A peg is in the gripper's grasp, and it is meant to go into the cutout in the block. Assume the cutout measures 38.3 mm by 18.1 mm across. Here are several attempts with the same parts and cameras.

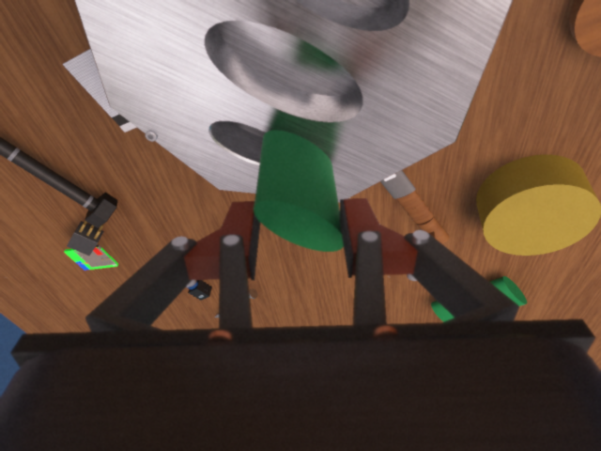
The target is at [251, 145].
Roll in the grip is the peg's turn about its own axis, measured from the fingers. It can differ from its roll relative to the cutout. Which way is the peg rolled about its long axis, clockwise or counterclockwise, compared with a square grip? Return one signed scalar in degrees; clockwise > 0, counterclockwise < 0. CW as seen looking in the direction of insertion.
32

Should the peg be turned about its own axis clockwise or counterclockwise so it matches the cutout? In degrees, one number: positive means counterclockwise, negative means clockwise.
5
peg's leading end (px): [298, 152]
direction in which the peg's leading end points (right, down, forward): [-0.02, -0.59, 0.81]

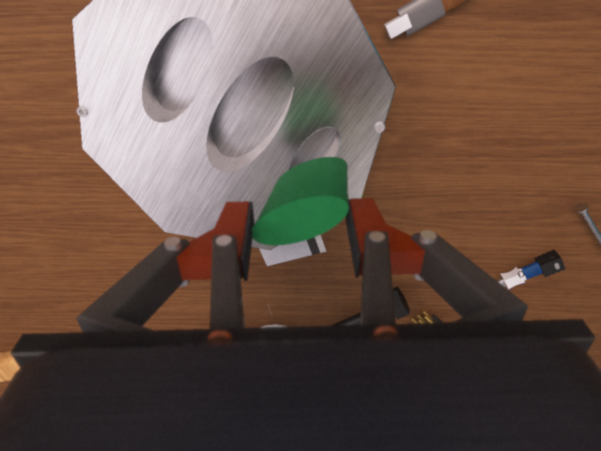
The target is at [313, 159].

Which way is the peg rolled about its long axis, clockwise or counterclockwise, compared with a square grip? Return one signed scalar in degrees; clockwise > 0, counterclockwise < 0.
-20

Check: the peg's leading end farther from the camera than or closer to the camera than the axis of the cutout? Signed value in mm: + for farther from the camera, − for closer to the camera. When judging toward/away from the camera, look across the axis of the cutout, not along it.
-3.7

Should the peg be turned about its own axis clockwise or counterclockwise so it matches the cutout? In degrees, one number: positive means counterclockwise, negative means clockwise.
34
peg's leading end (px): [310, 176]
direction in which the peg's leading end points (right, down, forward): [0.09, -0.38, 0.92]
